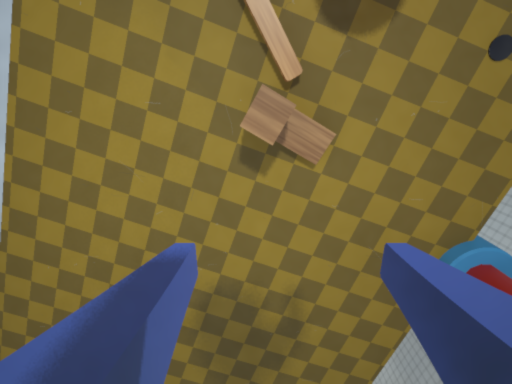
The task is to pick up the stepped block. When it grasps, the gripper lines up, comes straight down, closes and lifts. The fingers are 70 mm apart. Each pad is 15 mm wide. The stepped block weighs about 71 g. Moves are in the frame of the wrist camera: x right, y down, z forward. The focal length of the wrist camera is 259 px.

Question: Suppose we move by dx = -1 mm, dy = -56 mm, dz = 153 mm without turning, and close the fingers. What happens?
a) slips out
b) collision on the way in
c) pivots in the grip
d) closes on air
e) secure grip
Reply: d

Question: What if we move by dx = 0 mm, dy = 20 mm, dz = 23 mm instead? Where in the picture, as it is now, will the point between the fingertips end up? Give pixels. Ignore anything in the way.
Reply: (282, 288)

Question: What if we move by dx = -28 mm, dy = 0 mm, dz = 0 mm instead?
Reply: (214, 259)

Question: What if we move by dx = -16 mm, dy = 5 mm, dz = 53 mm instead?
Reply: (249, 244)

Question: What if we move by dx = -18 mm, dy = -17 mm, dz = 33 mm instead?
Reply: (244, 209)
